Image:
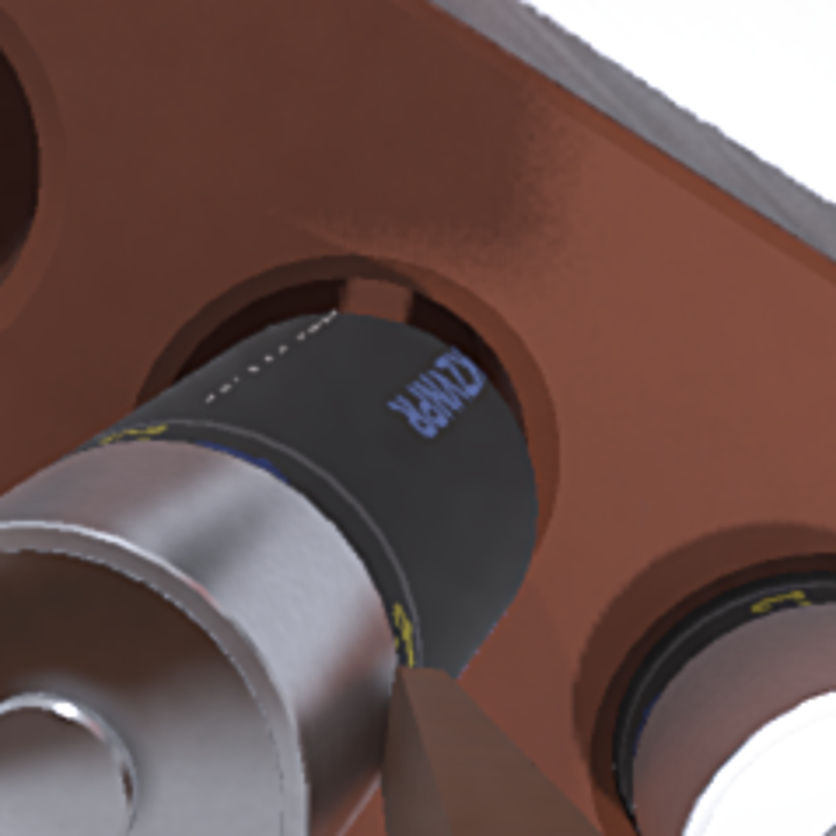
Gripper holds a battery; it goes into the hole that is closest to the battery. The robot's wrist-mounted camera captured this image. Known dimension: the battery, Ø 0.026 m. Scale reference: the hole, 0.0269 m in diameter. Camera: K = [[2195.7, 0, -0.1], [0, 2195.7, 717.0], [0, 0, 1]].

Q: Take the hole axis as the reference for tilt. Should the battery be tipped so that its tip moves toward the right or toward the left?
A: Its tip should move toward the left.
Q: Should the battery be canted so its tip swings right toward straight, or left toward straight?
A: Left
